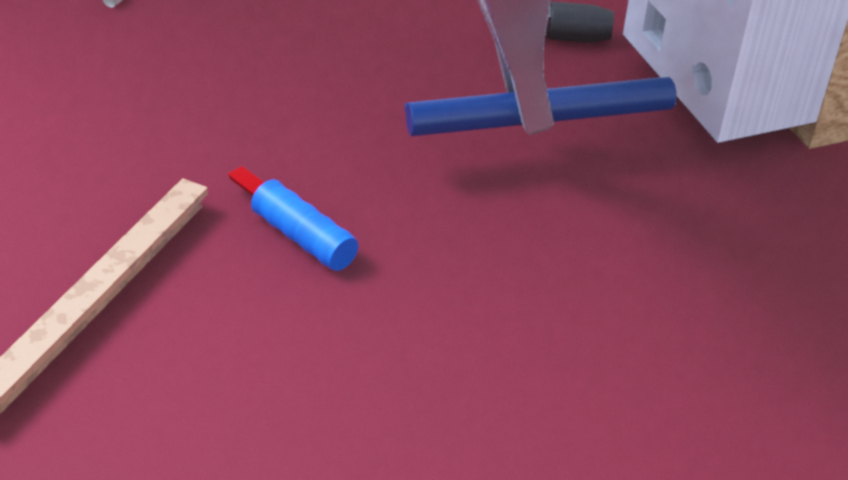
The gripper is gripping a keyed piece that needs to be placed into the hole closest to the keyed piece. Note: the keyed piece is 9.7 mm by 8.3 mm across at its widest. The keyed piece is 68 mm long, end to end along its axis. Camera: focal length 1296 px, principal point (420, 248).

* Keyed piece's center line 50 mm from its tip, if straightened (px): (488, 128)
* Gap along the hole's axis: 9.5 mm
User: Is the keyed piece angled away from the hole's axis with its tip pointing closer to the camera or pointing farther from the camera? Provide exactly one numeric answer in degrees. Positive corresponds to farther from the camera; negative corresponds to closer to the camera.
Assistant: -6
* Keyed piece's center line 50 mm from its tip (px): (479, 112)
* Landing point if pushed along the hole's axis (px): (703, 86)
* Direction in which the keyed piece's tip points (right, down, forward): [0.97, -0.12, 0.19]
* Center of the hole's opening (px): (702, 78)
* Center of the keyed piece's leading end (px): (670, 93)
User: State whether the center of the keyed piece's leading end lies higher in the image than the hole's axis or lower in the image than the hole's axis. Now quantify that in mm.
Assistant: Lower, 1.9 mm
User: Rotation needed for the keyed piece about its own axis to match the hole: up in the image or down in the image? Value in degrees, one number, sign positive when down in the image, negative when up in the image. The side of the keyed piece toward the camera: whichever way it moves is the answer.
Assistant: 0
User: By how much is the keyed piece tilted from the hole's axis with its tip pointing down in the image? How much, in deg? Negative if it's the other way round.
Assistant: 5
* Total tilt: 8°
